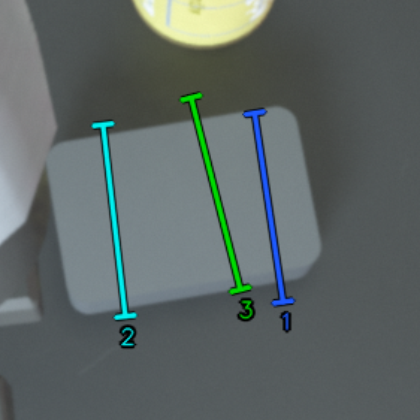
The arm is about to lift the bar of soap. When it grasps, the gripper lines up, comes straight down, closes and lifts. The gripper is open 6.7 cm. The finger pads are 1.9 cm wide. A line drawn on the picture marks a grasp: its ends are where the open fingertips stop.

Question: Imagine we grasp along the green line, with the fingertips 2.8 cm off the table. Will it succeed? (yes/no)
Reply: no
